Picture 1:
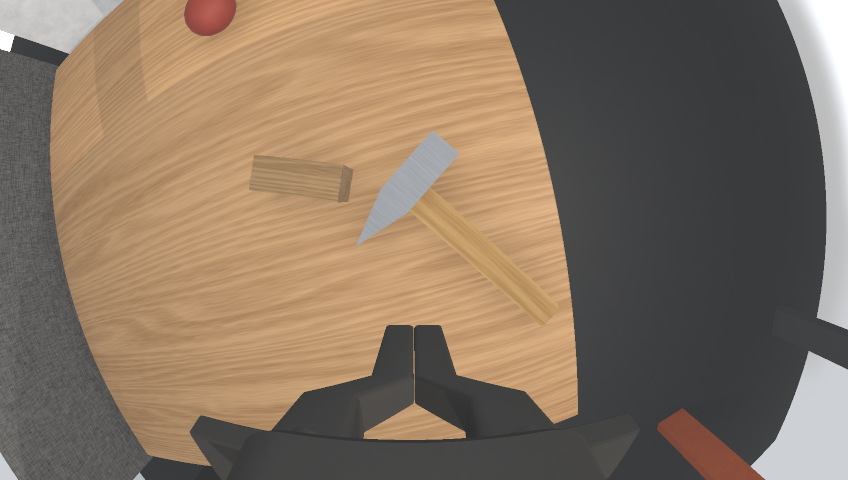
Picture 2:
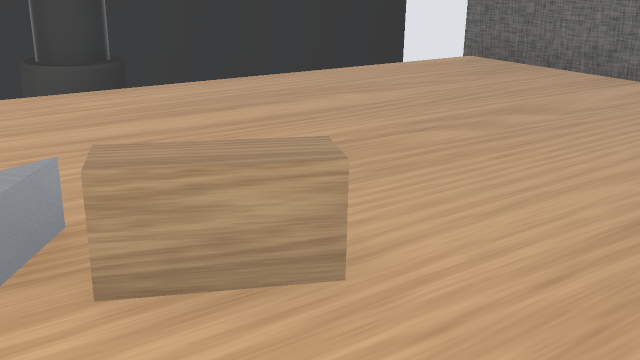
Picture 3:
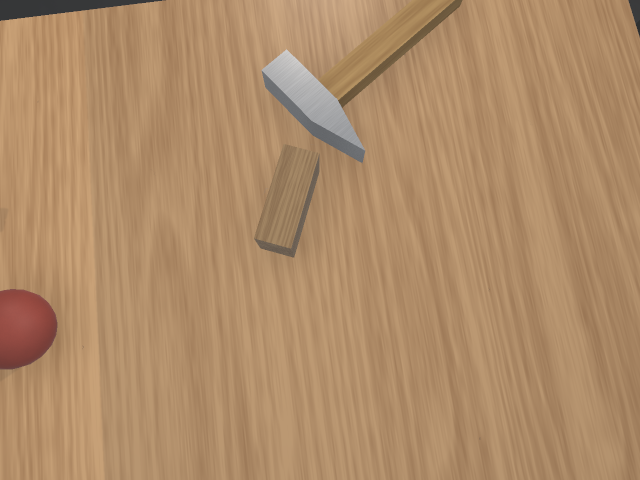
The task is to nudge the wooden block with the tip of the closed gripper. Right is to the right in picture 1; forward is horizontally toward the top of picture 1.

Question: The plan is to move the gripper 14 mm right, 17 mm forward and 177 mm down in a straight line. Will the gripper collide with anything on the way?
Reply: No
